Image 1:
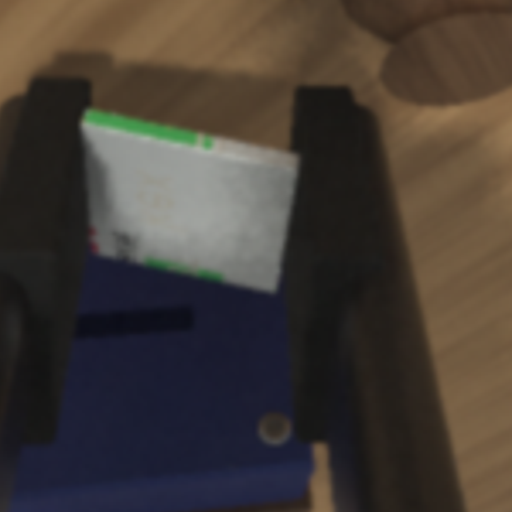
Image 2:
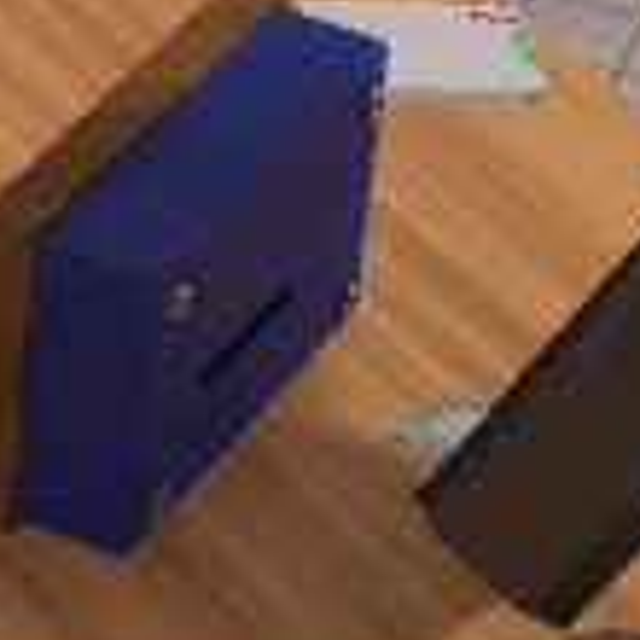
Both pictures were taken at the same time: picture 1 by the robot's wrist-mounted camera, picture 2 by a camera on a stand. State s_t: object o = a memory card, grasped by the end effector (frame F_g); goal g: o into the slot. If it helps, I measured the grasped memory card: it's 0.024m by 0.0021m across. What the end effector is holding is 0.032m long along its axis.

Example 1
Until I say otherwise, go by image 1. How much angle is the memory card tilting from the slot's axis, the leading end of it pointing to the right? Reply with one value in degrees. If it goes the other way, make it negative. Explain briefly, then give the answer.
Leading end at (185, 265)
30 mm back along its center line: (191, 148)
If it were straight, that would be at (203, 147)
The difference has a component of 12.5 px to the left
At about 9.11 px/mm, that's 12.5 / 9.11 = 1.4 mm
Its rear end leans asin(1.4 / 30) = 3° that way, so its leading end points to the right
Answer: 3
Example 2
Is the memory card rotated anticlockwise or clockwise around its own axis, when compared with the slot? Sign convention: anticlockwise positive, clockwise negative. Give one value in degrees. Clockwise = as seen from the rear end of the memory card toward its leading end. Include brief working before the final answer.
Across its leading end, its midline runs from (94, 245) to (276, 285)
Matched to the slot, that would run from (90, 274) to (277, 257)
So it's rolled about 19° clockwise
Answer: -19
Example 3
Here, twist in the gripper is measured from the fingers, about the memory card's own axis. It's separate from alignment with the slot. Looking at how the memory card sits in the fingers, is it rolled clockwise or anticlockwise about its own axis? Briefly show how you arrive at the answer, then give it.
Across its leading end, its midline runs from (94, 245) to (276, 285)
Square in the fingers, that would run from (90, 264) to (278, 266)
So it's rolled about 12° clockwise
Answer: clockwise
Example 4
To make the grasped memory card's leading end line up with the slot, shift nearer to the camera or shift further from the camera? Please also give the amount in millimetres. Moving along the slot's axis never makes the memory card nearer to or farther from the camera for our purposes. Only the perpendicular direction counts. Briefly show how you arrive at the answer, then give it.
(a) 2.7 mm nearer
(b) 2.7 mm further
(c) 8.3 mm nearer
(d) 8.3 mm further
Image 1: leading end at (185, 265), slot at (105, 324)
Image 2: leading end at (417, 417), slot at (244, 337)
Let g be the gap along the axis, d the offset away from image 1's camera, and s the offset to the right in image 1
s ≈ 10.0 mm
In image 1 it looks 7.1 mm out along the axis: 0.38 g + 0.92 d - 0.06 s = 7.1
In image 2 it looks 22.2 mm out along the axis: 0.95 g + 0.15 d - 0.29 s = 22.2
Solving: g = 26.9 mm, d = -2.7 mm
Answer: b
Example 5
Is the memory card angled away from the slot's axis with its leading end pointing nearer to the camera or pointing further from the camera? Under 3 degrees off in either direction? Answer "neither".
neither
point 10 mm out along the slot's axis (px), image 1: (106, 295)
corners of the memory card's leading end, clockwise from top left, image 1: (97, 238), (278, 277), (274, 292), (92, 253)
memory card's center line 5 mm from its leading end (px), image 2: (456, 430)
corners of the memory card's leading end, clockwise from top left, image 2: (386, 428), (450, 389), (446, 406), (382, 445)
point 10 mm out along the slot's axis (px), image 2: (319, 363)
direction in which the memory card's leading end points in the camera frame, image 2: [-0.92, -0.33, 0.22]
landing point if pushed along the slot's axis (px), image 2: (213, 344)
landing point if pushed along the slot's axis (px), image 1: (172, 346)
